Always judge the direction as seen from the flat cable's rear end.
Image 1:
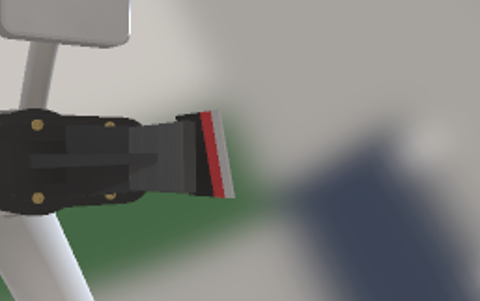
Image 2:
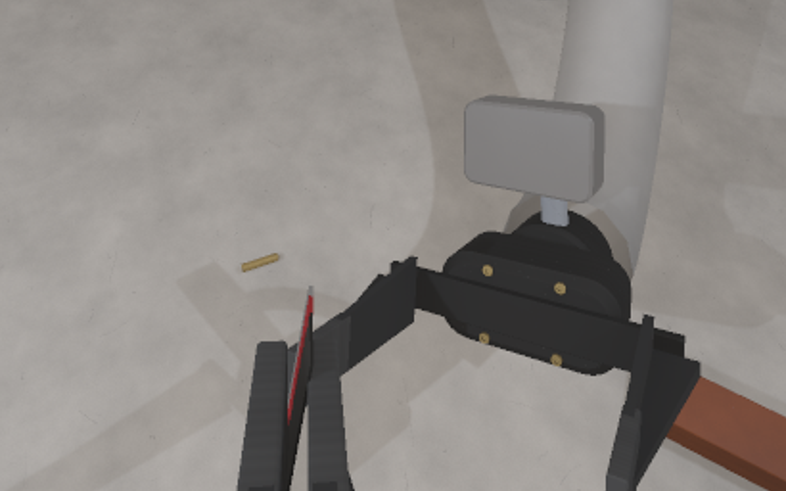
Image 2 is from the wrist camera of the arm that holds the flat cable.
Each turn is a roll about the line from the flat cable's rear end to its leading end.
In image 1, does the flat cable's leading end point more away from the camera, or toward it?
toward
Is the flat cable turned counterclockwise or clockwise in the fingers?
clockwise
